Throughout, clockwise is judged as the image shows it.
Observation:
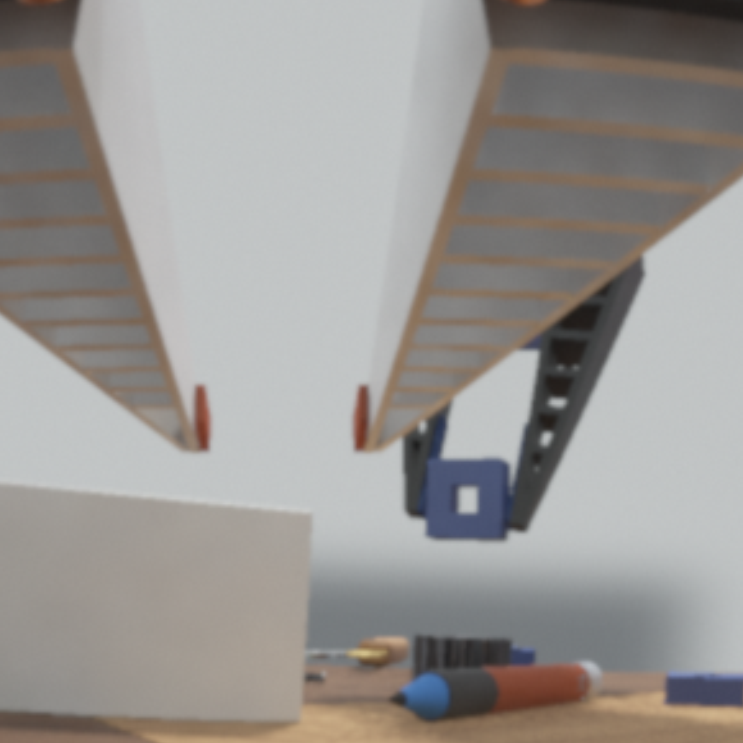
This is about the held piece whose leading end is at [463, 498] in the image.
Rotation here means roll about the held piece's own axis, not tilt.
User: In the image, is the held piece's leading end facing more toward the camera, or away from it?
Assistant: Toward
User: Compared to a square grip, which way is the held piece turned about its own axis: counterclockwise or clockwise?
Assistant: Counterclockwise
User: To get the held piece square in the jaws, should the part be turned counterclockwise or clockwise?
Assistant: Clockwise
